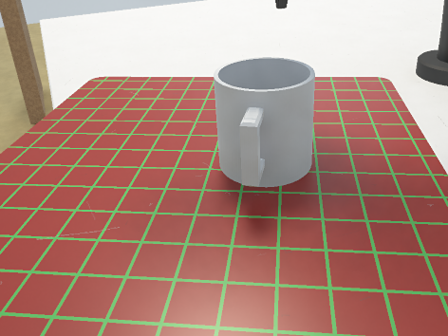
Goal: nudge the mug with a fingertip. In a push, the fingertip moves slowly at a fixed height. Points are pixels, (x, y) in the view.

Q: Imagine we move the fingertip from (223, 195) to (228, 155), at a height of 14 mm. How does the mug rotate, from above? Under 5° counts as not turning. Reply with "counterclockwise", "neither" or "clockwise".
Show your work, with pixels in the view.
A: In the view, it goes mostly up.
The center of mass is at (263, 128). Projected to the push's height, it's at (263, 150).
The push's line passes left of the center of mass.
Pushing up, left of the center of mass, turns it clockwise.
Answer: clockwise
